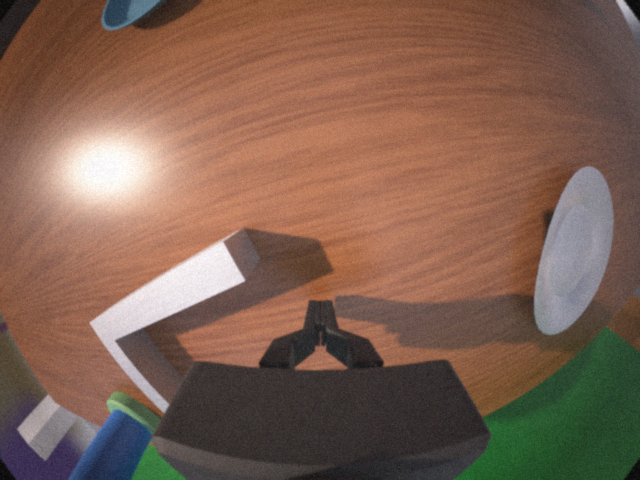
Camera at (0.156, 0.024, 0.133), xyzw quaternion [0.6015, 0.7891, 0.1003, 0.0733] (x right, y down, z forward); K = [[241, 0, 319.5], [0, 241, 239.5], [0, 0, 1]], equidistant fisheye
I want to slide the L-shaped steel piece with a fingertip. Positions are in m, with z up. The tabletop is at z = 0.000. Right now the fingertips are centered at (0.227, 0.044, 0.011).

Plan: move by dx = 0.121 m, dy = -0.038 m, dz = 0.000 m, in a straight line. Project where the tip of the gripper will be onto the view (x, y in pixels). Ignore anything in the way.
(239, 409)

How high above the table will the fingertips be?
0.011 m

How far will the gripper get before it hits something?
All the way
